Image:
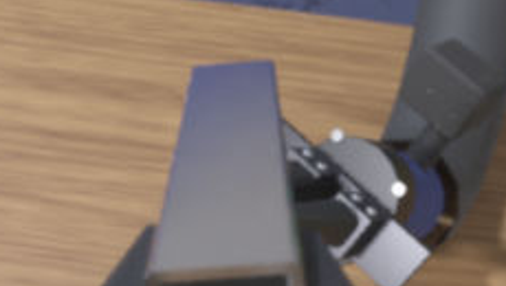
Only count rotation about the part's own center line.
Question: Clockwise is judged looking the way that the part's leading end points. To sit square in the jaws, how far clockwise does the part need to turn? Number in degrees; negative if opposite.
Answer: 6
